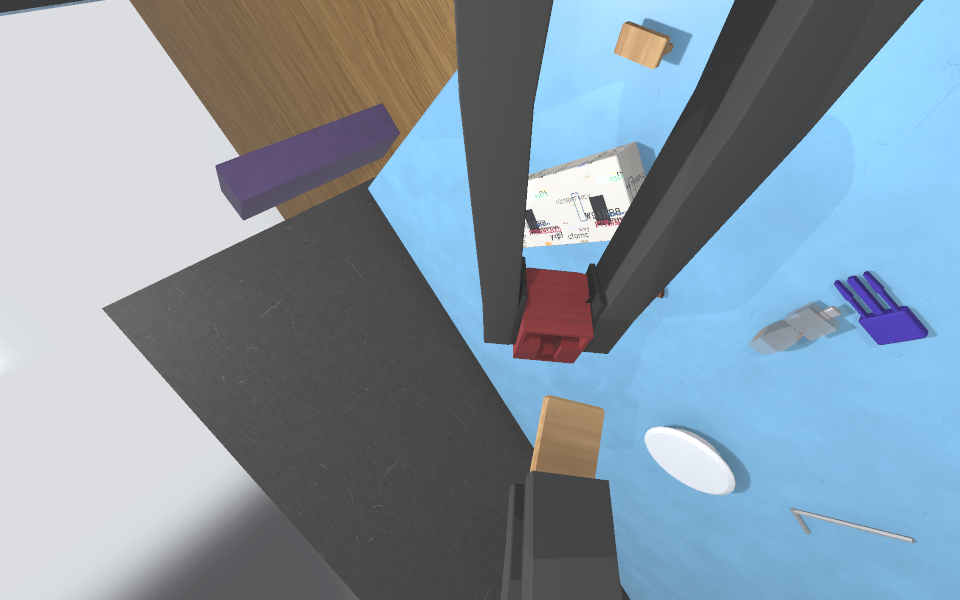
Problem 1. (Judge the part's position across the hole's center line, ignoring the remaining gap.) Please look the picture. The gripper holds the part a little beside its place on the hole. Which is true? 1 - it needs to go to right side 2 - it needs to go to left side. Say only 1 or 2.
2
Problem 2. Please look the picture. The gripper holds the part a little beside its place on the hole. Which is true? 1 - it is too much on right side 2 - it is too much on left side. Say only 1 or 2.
1
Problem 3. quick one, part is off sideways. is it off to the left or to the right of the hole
to the right
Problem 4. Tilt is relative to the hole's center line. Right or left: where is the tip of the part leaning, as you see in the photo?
right
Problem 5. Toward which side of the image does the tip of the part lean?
Right
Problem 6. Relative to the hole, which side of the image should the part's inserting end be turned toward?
Left
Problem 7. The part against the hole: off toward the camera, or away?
away
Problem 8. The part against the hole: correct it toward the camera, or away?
toward the camera
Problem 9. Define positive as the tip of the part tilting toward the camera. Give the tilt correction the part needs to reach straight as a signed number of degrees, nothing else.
-16
